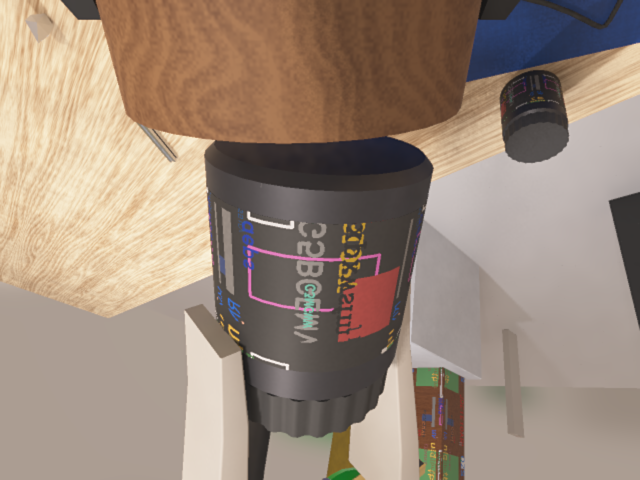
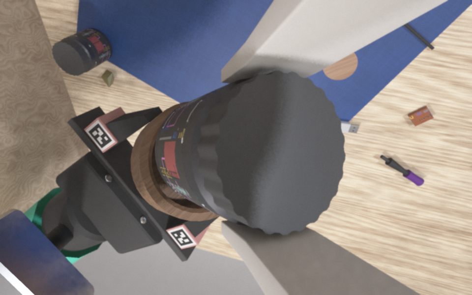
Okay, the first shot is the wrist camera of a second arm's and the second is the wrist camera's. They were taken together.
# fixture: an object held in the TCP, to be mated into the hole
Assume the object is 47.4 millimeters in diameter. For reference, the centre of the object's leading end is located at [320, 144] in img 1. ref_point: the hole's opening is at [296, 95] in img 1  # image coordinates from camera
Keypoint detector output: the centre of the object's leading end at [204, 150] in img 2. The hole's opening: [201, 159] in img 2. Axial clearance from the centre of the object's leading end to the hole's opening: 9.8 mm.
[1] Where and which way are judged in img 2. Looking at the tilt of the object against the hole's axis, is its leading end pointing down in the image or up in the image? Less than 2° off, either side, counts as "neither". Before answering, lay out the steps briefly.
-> Leading end at [204, 150]
50 mm back along its center line: [263, 152]
If it were straight, that would be at [266, 136]
The difference has a component of 15.0 px down in the image
At about 3.12 px/mm, that's 15.0 / 3.12 = 4.8 mm
Its back end leans asin(4.8 / 50) = 6° that way, so its leading end points up in the image
Final answer: Up

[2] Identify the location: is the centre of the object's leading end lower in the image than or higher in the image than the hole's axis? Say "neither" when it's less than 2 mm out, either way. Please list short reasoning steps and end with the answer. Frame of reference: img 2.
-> Leading end at [204, 150], hole at [201, 159]
Gap along the axis ≈ 9.8 mm
Pushed straight in, it lands at [196, 152]
Its miss has a component of 8.4 px up in the image
Scale that way ≈ 1.94 px/mm
Offset = 8.4 / 1.94 = 4.3 mm
Final answer: Higher

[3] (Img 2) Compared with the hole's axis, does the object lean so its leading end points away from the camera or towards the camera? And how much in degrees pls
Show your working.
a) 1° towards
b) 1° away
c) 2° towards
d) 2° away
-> If it were straight, the object would be seen about 24° from end-on
It's seen about 22° from end-on
Its back end leans 24 - 22 = 2° towards the camera, so its leading end points away from the camera
Final answer: d

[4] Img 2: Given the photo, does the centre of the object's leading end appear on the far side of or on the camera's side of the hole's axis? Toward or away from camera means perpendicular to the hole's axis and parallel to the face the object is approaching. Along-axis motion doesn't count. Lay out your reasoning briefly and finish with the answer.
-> Img 2: leading end at [204, 150], hole at [201, 159]
Img 1: leading end at [320, 144], hole at [296, 95]
Let g be the gap along the axis, d the offset away from img 2's camera, and s the offset downward in img 2
s ≈ -4.3 mm
In img 2 it looks 1.8 mm out along the axis: 0.4 g + 0.92 d + 0.04 s = 1.8
In img 1 it looks 9.7 mm out along the axis: 0.98 g - 0.17 d + 0.07 s = 9.7
Solving: g = 9.8 mm, d = -2.1 mm
Final answer: Camera's side

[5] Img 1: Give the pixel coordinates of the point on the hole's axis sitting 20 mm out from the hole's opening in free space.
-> [299, 189]

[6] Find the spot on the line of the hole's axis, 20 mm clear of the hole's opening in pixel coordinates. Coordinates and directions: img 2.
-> [219, 156]

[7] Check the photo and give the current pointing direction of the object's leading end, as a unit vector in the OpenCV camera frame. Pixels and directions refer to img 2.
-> [-0.48, 0.00, 0.88]

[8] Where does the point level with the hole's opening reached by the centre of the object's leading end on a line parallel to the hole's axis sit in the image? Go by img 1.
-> [320, 95]

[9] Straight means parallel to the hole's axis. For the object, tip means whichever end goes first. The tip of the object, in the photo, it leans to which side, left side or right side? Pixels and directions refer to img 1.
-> right

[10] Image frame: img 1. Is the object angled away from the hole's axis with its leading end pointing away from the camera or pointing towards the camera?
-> Away

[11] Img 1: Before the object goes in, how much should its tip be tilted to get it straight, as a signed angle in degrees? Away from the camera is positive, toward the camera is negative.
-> -5°
